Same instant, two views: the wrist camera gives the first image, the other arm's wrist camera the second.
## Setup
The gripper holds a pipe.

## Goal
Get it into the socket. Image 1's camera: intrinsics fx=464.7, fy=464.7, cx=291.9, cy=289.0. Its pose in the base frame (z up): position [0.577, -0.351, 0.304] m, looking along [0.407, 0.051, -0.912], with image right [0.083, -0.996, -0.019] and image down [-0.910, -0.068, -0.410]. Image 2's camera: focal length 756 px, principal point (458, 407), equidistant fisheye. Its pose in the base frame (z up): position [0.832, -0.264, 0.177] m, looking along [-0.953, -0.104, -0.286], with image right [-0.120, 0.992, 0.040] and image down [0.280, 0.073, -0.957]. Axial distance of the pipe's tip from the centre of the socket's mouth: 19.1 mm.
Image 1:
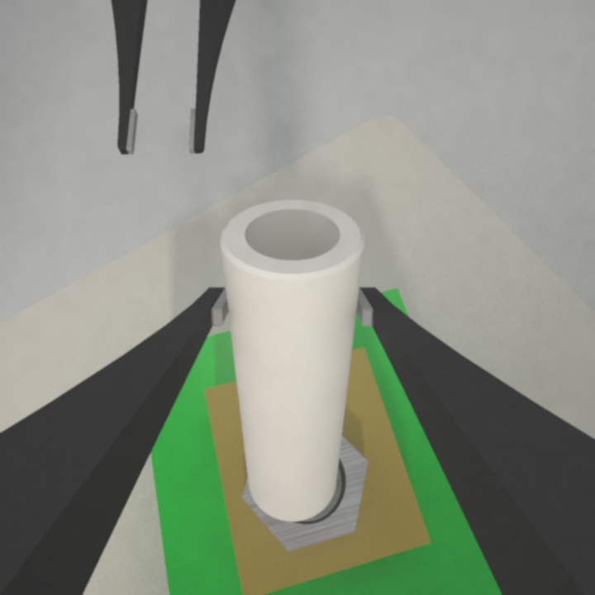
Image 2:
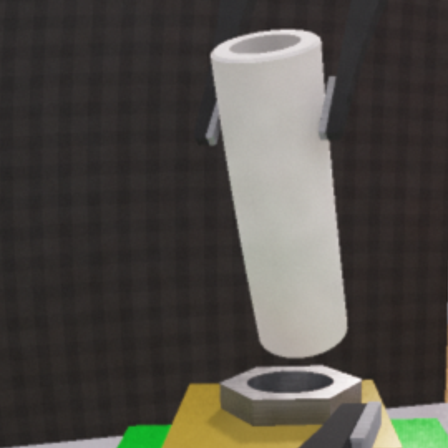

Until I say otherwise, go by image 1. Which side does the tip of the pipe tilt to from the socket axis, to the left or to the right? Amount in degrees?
1.0° left

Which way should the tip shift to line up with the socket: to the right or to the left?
right

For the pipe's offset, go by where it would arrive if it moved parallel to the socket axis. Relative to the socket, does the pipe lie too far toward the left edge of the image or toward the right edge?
It lies too far toward the left edge.

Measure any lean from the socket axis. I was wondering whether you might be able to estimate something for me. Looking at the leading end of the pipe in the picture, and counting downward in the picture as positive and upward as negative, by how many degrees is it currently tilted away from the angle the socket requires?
+26.5°
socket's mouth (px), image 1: (305, 479)
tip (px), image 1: (292, 476)
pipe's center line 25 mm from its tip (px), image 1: (292, 436)
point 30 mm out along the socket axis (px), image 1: (306, 476)
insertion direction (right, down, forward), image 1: [0.02, 0.41, 0.91]
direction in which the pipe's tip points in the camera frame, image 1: [0.00, 0.77, 0.63]
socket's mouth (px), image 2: (290, 381)
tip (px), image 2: (303, 329)
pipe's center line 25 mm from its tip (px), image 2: (293, 269)
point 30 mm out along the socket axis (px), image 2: (289, 298)
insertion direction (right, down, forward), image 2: [-0.04, 0.96, 0.29]
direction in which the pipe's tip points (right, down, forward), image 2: [0.00, 0.73, 0.68]
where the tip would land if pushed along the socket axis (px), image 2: (303, 382)
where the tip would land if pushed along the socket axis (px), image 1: (293, 478)
